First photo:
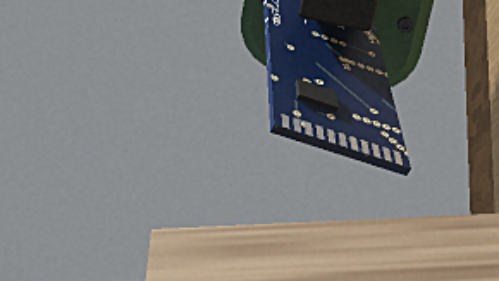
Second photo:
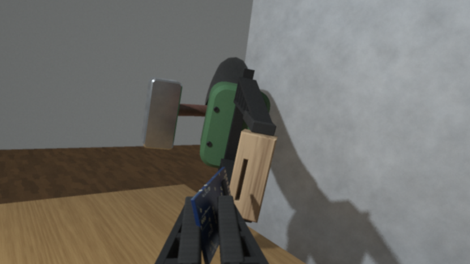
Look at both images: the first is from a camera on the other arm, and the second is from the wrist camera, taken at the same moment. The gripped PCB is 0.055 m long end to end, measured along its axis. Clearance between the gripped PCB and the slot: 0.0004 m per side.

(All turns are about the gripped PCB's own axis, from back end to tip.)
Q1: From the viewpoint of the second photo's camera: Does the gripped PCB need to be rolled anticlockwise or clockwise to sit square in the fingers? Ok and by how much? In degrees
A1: Clockwise, 11.0°

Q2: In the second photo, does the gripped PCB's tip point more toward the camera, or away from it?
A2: Away
